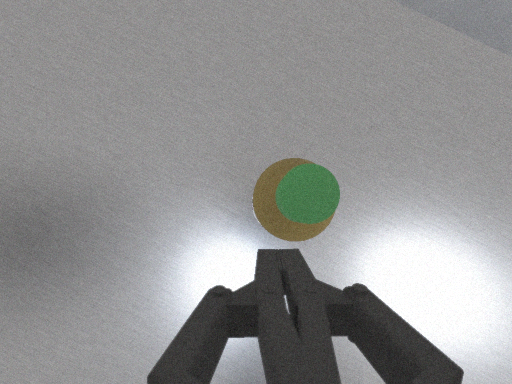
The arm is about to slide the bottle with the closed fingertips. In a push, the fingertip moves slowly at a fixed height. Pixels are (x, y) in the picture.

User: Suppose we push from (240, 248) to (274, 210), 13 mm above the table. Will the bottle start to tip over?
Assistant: No
